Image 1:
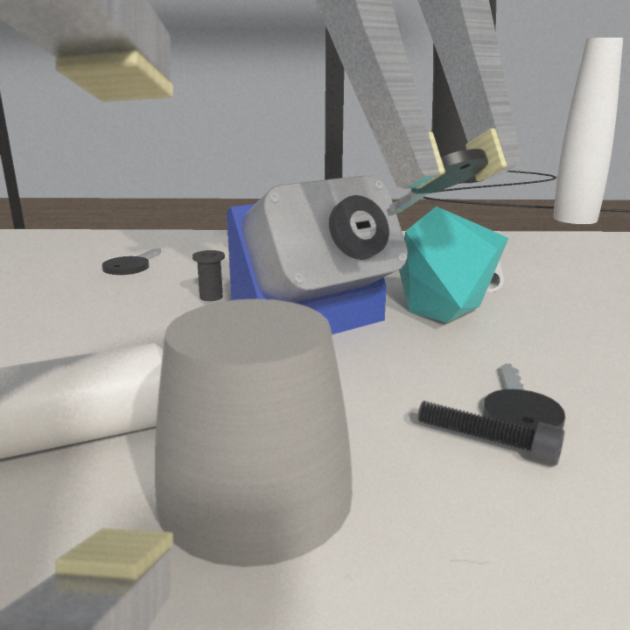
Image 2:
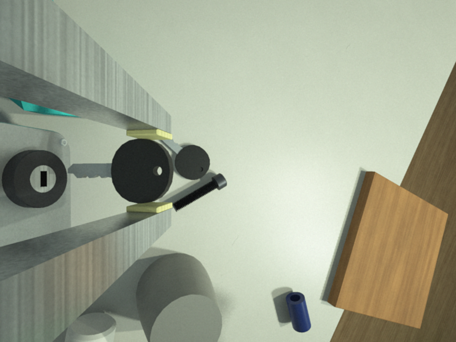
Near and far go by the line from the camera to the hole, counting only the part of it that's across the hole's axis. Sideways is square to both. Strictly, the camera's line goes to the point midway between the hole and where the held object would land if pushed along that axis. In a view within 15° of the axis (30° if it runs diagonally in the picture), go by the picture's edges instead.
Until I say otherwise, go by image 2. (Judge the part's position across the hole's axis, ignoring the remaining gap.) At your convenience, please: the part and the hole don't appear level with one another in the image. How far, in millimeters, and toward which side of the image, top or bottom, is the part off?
Toward the top, 4 mm
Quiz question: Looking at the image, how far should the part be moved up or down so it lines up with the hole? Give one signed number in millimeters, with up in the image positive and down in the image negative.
-4 mm
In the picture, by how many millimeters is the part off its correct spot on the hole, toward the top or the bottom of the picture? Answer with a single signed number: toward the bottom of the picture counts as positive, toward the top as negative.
-4 mm
